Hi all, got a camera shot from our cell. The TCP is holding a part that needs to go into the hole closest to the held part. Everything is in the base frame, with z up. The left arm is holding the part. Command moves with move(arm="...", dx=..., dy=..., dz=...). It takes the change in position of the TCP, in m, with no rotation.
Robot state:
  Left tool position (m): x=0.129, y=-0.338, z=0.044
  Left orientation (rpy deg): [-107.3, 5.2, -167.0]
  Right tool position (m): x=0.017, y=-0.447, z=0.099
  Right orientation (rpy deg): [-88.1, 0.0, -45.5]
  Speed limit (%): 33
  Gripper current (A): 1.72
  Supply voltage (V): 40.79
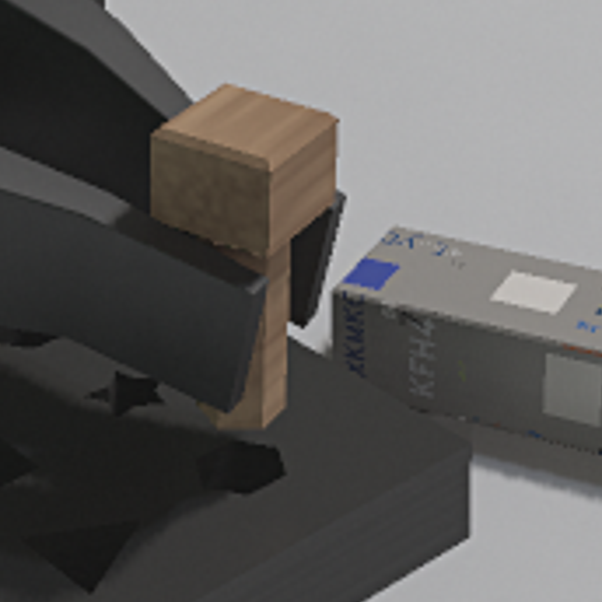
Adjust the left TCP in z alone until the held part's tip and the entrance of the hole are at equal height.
move(arm="left", dx=0.000, dy=0.000, dz=-0.010)
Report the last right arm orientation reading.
[-88.1, 0.0, -45.5]
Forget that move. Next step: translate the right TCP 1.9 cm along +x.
move(arm="right", dx=0.019, dy=0.000, dz=0.000)
